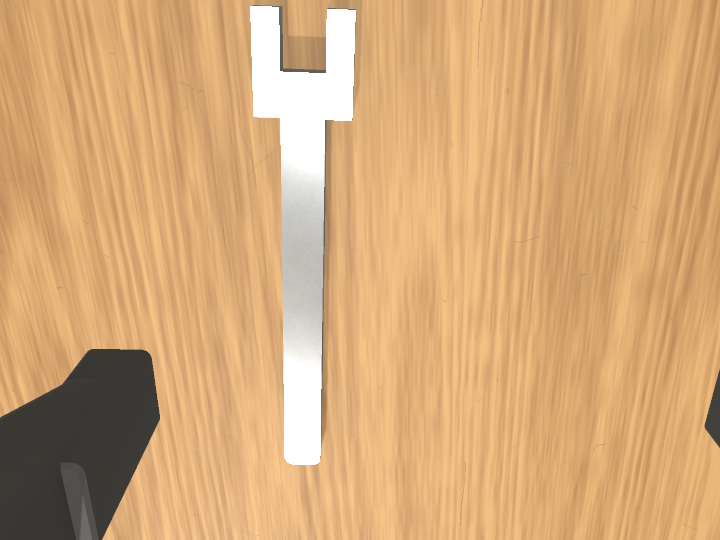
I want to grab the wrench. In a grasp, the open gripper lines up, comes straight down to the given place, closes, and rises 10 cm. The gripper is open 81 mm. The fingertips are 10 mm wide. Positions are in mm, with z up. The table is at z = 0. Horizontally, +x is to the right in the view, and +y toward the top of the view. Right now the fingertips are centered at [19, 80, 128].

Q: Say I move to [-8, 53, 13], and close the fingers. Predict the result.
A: The fingers miss it, and close on air.

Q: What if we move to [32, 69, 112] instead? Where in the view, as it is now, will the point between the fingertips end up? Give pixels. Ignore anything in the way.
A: [497, 389]
